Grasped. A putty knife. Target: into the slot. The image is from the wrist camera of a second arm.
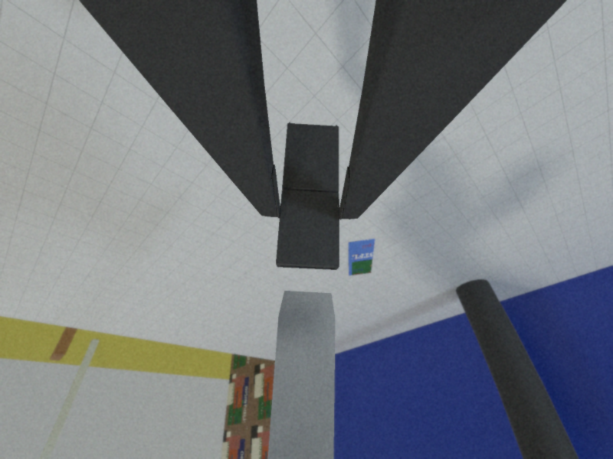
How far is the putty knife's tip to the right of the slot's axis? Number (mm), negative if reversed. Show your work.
Tip at (307, 291), slot at (307, 267)
Gap along the axis ≈ 9.0 mm
Pushed straight in, it lands at (308, 265)
Its miss has a component of 1.5 px to the right
Scale that way ≈ 2.83 px/mm
Offset = 1.5 / 2.83 = 0.5 mm
Final answer: 0.5
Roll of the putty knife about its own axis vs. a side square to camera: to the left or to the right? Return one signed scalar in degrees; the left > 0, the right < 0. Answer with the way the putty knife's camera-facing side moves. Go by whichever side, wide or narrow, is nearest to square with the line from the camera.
-7
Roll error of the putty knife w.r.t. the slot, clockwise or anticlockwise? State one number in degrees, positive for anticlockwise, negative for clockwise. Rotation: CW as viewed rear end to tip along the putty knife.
-4
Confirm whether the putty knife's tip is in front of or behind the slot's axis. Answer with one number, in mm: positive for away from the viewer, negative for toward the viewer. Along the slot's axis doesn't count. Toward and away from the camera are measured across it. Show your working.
Tip at (307, 291), slot at (307, 267)
Gap along the axis ≈ 9.0 mm
Pushed straight in, it lands at (308, 265)
Its miss has a component of 1.8 px toward the viewer
Scale that way ≈ 0.61 px/mm
Offset = 1.8 / 0.61 = 3.0 mm
Final answer: -3.0
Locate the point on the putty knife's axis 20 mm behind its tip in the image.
(305, 357)
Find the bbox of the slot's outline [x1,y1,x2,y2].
[280, 265, 334, 269]
